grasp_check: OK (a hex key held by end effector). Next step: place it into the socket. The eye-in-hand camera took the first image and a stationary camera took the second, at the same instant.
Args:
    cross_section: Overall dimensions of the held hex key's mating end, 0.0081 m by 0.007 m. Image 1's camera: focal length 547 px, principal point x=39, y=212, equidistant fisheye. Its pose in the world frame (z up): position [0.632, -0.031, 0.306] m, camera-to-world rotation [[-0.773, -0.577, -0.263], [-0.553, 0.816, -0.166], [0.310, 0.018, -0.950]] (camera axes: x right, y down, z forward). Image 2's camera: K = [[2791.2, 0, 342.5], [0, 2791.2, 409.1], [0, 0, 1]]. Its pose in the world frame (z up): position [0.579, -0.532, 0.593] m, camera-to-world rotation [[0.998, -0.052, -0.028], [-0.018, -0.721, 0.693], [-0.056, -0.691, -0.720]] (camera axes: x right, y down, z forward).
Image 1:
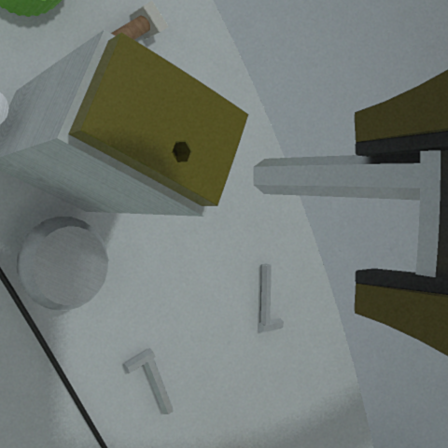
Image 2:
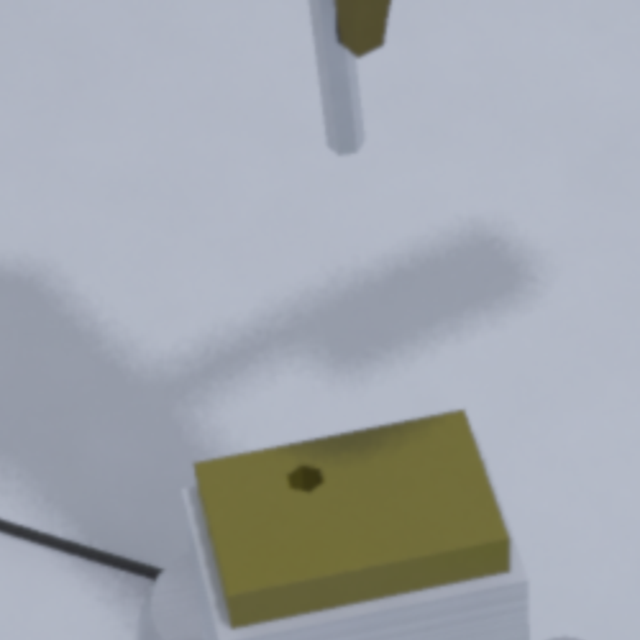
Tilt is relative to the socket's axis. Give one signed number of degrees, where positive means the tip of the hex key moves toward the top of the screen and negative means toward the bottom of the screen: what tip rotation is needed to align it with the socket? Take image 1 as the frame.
-2
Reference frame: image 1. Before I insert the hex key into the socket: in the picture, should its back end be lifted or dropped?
Lifted
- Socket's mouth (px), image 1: x=182, y=151
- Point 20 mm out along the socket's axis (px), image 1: x=213, y=147
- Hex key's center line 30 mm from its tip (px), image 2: x=332, y=31
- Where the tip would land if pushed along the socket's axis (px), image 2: x=364, y=392
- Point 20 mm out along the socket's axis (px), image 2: x=299, y=415
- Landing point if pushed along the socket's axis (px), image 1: x=119, y=185
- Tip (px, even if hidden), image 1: x=263, y=176
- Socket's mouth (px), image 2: x=305, y=477
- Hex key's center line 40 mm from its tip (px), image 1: x=409, y=176
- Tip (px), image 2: x=346, y=145
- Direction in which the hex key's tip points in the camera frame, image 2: [0.09, 0.70, 0.71]
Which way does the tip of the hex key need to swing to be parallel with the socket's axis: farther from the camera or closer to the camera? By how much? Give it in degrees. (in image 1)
Farther, 1 deg
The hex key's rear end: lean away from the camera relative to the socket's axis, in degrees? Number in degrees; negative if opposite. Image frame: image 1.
1
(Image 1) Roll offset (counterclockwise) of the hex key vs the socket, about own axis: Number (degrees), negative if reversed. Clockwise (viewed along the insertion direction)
24
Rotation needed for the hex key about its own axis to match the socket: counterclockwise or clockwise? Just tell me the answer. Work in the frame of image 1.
Clockwise
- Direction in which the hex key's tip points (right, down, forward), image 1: [-0.33, -0.05, 0.94]
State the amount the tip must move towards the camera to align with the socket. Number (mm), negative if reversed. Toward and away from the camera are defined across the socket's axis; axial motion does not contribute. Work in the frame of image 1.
-27
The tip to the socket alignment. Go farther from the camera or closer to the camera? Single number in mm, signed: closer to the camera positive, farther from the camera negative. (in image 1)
-27
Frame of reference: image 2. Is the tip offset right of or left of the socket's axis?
Right
